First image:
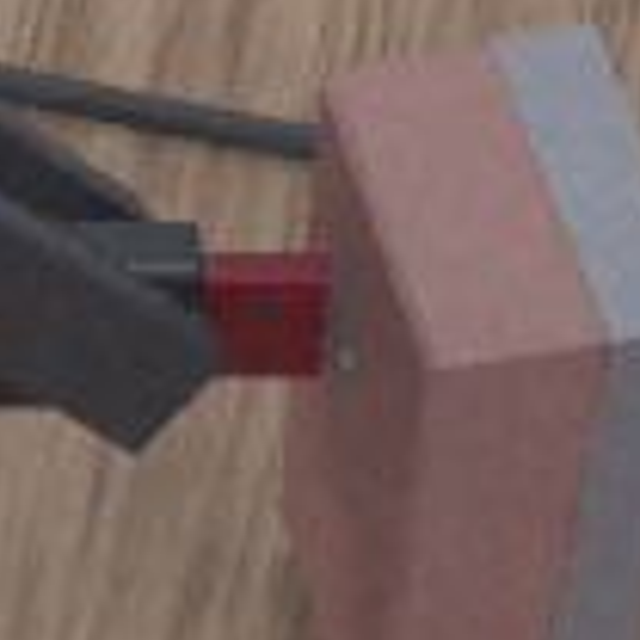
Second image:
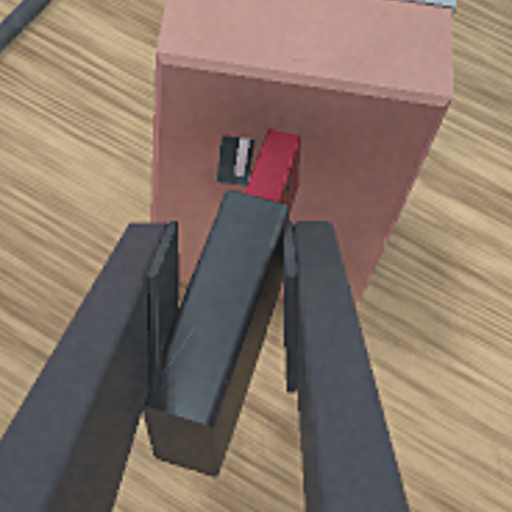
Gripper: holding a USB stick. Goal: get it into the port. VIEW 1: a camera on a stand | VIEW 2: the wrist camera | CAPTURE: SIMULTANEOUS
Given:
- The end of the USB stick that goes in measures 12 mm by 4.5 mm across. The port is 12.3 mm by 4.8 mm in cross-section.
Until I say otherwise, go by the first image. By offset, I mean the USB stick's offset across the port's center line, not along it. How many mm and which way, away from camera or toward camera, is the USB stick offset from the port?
10.2 mm toward the camera.
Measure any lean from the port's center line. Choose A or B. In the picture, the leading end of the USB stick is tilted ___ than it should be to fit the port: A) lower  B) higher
A
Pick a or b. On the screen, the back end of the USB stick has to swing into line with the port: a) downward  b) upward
a
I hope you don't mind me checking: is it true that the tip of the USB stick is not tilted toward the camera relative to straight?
No
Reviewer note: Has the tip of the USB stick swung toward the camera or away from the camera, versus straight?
The tip has swung 6.9° toward the camera.
